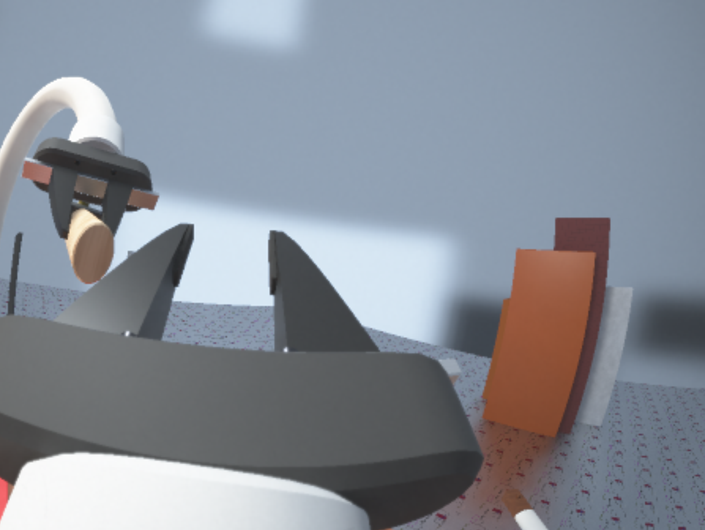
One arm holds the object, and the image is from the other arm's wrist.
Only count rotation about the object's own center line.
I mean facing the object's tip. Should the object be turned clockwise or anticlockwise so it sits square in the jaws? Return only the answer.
anticlockwise
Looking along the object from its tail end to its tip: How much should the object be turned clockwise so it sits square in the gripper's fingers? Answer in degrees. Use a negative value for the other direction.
+4
